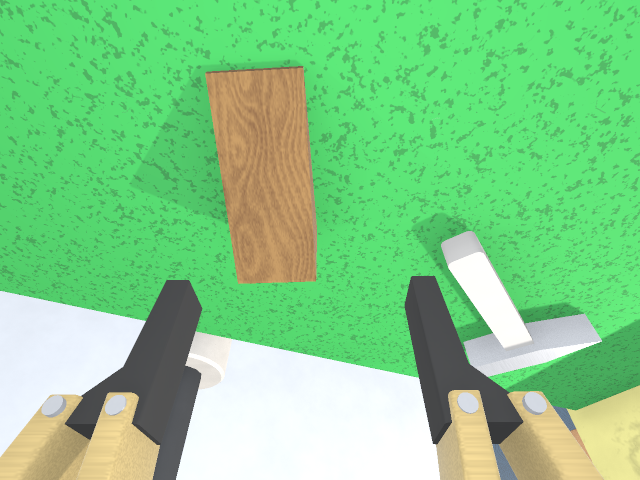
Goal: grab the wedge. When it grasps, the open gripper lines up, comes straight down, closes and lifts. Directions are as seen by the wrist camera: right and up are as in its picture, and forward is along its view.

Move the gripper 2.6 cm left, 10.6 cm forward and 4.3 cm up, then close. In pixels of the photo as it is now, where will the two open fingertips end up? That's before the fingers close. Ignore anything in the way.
(215, 203) and (325, 200)

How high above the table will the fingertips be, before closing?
1.1 cm

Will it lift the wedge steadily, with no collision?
Yes

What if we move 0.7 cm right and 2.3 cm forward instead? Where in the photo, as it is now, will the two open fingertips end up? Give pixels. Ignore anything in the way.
(233, 286) and (409, 283)

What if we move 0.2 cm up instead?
(196, 289) and (407, 286)

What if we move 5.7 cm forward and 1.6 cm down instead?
(237, 308) and (378, 306)

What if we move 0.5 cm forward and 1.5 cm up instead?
(200, 250) and (402, 246)

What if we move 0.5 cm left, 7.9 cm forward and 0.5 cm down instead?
(236, 282) and (362, 280)

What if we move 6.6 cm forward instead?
(240, 275) and (375, 273)

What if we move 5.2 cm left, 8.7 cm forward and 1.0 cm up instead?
(160, 254) and (280, 252)
